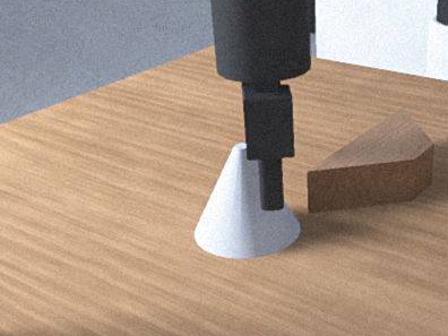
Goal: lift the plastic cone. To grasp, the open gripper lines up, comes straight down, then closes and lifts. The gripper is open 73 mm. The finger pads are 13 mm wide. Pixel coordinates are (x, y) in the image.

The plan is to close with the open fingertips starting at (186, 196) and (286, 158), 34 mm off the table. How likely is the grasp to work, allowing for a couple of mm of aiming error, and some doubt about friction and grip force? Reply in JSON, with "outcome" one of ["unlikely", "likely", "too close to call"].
{"outcome": "too close to call"}
